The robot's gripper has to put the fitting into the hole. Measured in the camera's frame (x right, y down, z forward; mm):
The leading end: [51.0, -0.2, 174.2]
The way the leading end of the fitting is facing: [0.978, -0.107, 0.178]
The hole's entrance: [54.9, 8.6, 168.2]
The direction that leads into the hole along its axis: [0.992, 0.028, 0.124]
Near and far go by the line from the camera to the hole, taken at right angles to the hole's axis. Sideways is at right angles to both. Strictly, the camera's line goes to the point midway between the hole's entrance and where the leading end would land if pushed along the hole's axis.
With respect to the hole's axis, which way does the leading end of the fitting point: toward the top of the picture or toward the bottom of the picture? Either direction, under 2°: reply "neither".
up
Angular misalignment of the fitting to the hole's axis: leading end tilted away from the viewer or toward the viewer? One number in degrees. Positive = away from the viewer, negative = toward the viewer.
3
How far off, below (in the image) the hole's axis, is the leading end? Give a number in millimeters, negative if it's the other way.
-9
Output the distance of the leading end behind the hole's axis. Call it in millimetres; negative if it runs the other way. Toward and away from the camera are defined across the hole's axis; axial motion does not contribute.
6
